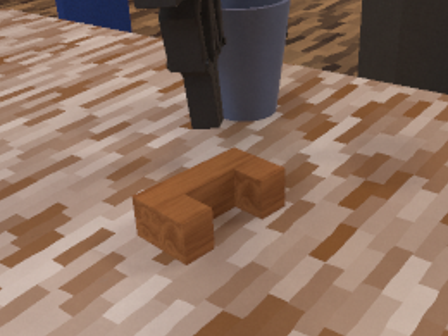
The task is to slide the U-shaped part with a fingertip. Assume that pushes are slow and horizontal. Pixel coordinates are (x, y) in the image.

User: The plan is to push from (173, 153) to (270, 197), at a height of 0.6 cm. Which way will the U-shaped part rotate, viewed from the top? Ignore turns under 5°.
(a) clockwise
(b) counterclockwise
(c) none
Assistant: a
